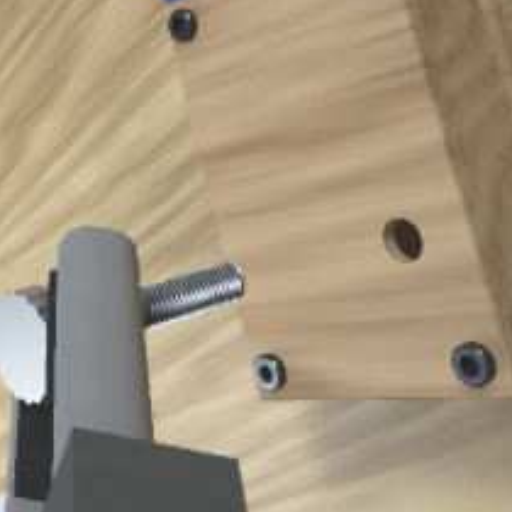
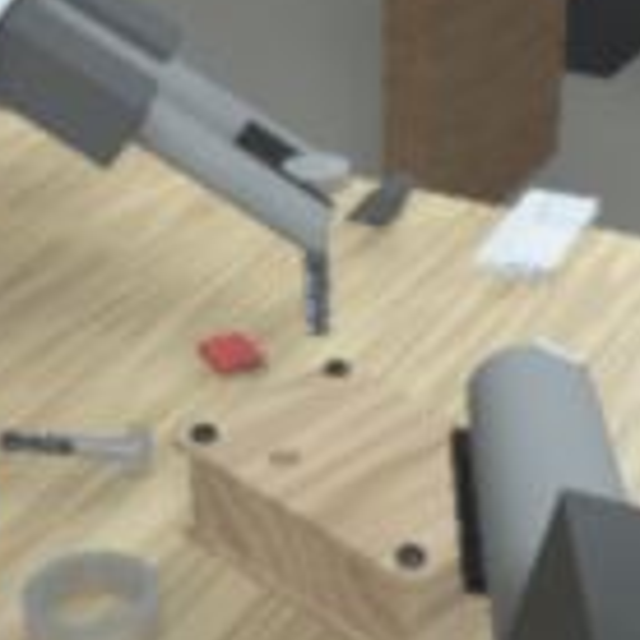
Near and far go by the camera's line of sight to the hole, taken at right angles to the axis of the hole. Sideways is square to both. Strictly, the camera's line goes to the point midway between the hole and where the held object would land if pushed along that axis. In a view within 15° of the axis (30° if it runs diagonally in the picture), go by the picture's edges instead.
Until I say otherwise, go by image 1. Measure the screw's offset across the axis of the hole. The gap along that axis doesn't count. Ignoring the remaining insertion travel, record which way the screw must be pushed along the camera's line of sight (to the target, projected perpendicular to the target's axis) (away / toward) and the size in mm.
Toward, 10.5 mm
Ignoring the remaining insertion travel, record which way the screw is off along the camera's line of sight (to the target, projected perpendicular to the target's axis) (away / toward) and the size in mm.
Away, 10.5 mm
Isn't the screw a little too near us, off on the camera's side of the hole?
No
